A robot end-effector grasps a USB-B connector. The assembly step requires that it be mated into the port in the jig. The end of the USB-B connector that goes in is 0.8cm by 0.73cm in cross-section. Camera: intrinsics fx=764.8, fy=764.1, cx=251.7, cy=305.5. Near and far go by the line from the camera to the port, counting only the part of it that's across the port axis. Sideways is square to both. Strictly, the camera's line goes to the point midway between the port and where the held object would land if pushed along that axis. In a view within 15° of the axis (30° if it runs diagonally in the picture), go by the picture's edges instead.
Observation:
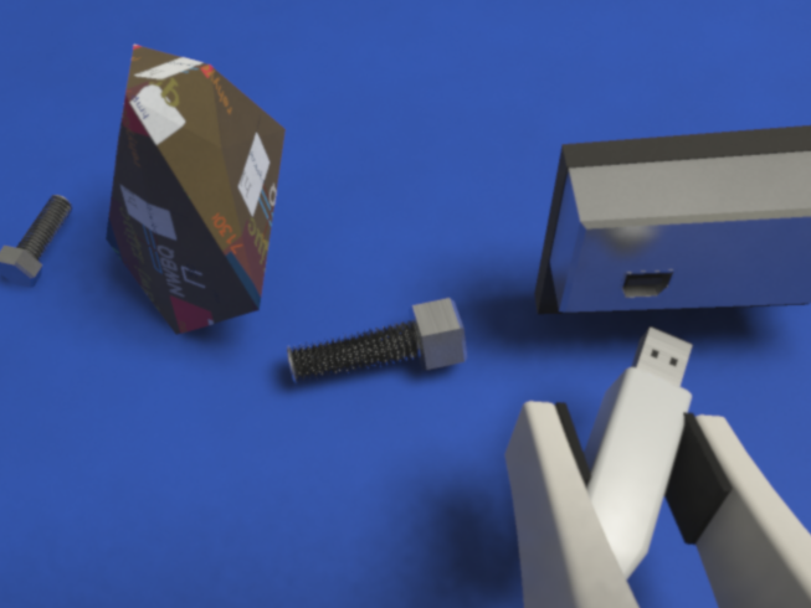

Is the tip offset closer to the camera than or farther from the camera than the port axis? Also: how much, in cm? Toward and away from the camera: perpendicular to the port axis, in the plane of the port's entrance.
Farther, 0.28 cm
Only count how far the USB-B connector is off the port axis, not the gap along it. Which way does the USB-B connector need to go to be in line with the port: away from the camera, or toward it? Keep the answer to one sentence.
It needs to go toward the camera.
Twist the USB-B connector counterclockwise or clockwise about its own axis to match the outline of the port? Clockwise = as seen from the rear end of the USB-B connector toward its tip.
Counterclockwise
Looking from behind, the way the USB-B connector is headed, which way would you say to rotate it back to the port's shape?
Counterclockwise.
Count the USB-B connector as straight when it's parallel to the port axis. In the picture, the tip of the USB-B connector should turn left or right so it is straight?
left
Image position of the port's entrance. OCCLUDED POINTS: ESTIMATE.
(645, 284)
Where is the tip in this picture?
(662, 344)
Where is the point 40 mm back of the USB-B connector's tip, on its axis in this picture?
(606, 520)
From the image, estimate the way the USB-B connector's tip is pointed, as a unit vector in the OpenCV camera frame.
[0.49, -0.74, 0.46]
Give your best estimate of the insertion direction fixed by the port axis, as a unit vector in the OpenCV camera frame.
[0.08, -0.81, 0.58]
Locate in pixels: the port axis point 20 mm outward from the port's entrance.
(668, 368)
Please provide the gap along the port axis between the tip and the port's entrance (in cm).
1.29 cm
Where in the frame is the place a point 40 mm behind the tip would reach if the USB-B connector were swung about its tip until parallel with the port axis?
(717, 545)
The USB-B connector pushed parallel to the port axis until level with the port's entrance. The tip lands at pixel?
(648, 292)
